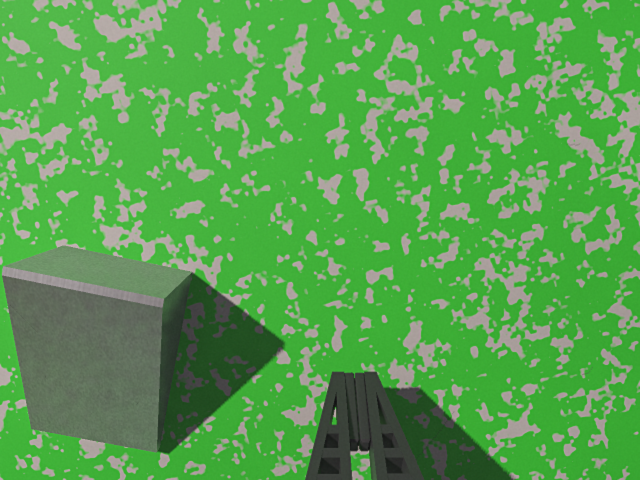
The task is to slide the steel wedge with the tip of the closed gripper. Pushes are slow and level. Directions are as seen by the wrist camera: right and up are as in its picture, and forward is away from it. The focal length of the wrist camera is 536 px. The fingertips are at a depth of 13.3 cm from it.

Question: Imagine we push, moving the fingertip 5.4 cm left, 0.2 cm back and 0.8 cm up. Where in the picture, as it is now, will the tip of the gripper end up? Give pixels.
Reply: (131, 346)

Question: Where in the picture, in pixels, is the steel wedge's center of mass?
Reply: (103, 337)

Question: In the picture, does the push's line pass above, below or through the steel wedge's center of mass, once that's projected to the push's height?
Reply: Through it

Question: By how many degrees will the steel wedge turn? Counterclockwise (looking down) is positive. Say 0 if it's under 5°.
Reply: 0

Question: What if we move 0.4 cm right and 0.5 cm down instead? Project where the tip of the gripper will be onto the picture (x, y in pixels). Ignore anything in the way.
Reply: (369, 396)
